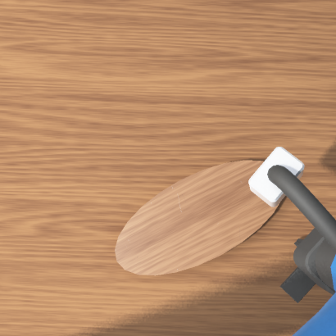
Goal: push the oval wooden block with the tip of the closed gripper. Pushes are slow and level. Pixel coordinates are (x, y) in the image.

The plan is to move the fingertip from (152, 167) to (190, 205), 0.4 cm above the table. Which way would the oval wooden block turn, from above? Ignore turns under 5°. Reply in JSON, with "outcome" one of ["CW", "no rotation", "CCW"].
{"outcome": "no rotation"}
